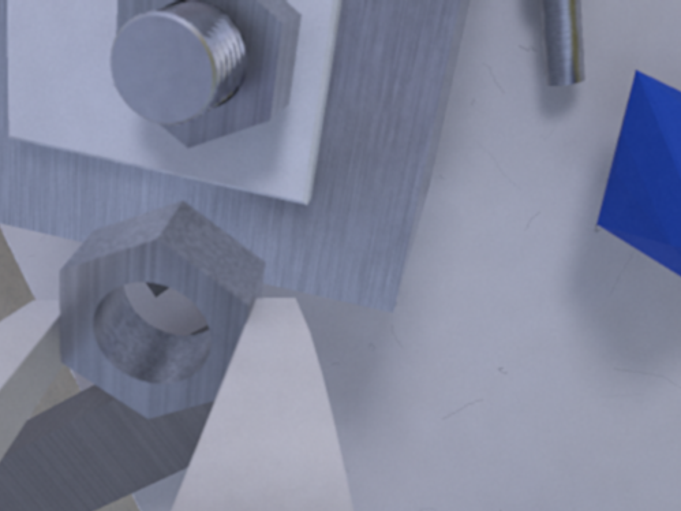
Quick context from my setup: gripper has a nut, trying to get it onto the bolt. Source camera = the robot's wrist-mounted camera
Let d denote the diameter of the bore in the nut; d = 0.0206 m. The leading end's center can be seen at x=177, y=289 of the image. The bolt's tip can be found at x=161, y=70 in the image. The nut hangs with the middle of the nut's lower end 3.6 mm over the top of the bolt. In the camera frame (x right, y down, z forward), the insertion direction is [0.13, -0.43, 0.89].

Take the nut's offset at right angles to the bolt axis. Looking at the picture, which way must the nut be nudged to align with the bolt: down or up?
Up
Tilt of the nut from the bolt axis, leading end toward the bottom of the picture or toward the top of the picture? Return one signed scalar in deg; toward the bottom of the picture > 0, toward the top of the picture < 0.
-5
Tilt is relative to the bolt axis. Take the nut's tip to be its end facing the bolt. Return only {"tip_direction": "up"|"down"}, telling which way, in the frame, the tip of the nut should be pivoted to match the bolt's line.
{"tip_direction": "down"}
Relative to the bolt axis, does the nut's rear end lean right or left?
right
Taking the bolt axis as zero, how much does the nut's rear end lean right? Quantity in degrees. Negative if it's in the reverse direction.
+4
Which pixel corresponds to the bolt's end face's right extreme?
x=211, y=71
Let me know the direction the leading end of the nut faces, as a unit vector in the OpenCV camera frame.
[0.05, -0.51, 0.86]
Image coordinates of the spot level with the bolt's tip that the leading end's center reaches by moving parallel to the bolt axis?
x=183, y=281
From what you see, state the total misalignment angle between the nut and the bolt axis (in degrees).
7 degrees
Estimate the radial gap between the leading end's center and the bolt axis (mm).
39.7 mm
